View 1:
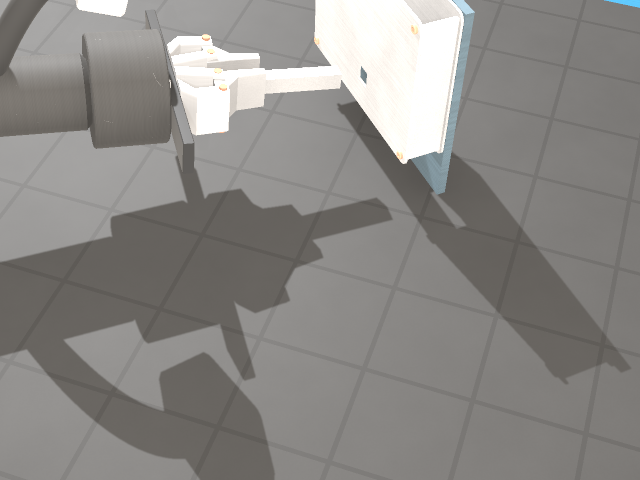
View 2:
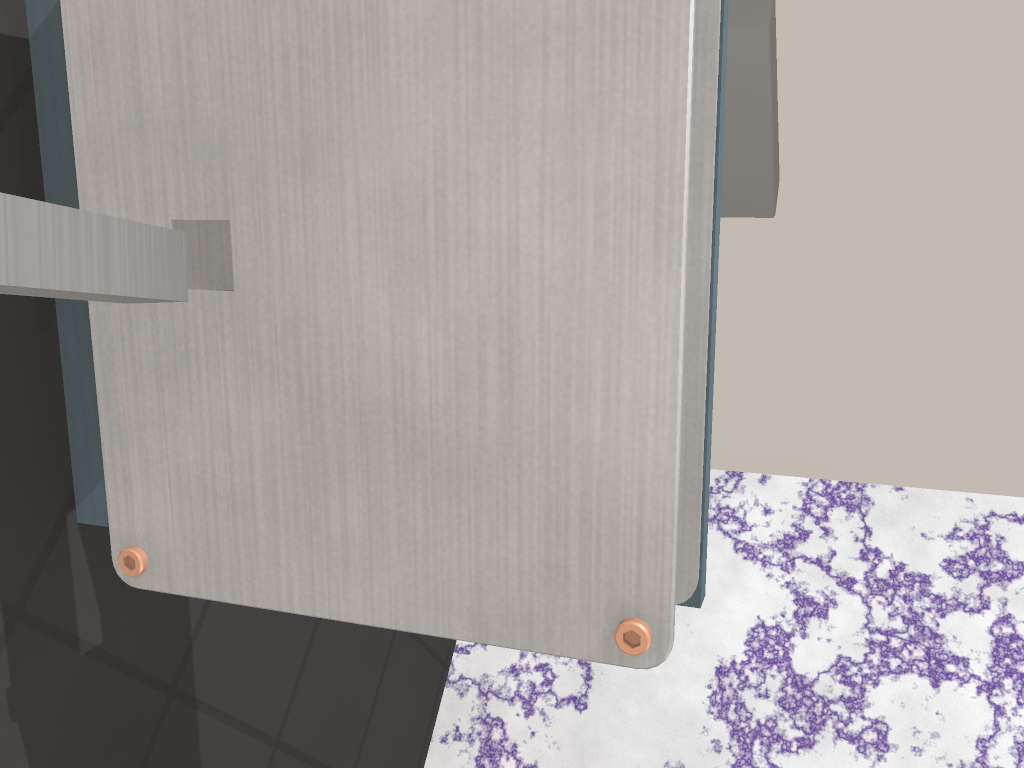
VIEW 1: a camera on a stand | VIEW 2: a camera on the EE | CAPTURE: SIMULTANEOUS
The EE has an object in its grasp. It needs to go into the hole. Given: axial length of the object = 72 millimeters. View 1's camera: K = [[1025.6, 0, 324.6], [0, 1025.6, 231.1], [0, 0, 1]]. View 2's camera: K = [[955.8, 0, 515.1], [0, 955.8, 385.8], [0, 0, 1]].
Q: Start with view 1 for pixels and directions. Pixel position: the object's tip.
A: [338, 76]

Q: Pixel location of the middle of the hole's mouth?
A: [362, 75]

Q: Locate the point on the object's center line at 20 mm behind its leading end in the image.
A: [305, 79]

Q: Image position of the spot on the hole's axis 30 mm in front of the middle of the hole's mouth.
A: [316, 88]

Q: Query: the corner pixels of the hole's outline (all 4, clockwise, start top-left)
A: [358, 62], [367, 73], [365, 88], [357, 77]

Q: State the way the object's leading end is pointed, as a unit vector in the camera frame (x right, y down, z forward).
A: [0.96, -0.11, 0.27]

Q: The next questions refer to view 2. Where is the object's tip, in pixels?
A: [156, 268]

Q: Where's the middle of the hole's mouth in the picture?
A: [202, 255]

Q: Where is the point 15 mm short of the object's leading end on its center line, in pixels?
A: [84, 258]

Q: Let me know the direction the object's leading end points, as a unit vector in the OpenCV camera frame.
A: [0.23, -0.03, 0.97]

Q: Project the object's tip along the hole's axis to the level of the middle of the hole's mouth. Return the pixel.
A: [226, 260]

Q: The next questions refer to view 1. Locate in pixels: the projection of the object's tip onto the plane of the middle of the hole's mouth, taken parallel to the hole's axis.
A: [363, 70]

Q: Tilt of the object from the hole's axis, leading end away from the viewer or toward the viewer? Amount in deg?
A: 3 degrees toward

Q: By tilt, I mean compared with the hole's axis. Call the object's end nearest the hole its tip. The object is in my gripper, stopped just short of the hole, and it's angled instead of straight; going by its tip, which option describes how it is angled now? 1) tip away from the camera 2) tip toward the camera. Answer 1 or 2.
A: 2

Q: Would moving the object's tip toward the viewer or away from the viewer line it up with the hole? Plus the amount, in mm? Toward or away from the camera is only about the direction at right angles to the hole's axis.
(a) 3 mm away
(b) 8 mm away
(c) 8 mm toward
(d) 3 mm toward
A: a

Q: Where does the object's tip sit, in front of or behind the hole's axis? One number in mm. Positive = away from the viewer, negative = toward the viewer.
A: -3

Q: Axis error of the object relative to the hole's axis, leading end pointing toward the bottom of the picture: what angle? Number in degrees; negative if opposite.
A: 10

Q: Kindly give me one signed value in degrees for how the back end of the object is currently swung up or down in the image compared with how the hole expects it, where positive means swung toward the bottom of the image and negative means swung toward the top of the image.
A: -10°

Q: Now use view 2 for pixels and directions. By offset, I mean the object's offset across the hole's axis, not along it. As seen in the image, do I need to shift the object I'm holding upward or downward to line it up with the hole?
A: upward

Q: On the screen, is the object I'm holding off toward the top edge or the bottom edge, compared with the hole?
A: bottom
